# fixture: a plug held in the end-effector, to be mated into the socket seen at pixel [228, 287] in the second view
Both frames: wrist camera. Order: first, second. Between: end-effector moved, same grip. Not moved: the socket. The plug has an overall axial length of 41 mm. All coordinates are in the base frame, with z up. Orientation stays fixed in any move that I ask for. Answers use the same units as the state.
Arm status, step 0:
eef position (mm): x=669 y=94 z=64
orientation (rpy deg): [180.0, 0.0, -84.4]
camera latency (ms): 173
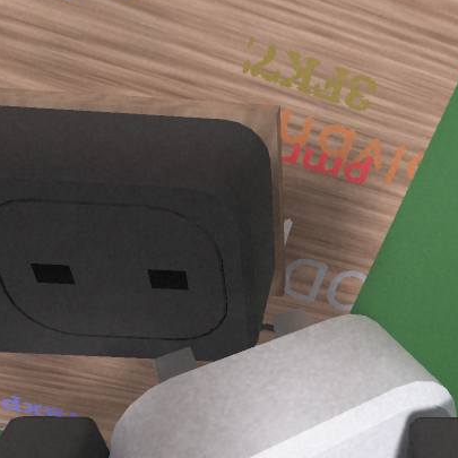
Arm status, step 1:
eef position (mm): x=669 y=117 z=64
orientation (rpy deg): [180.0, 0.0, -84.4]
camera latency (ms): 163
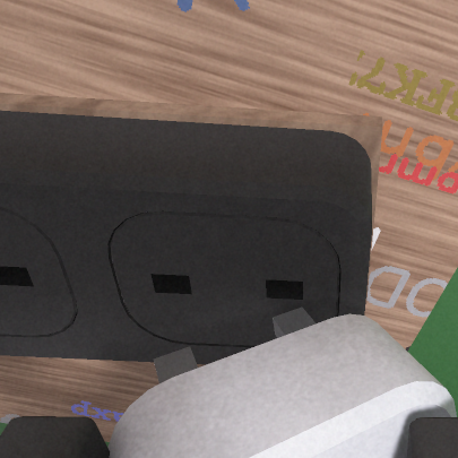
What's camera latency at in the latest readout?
163 ms
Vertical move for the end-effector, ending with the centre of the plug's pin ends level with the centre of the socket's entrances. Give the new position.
x=669 y=117 z=57
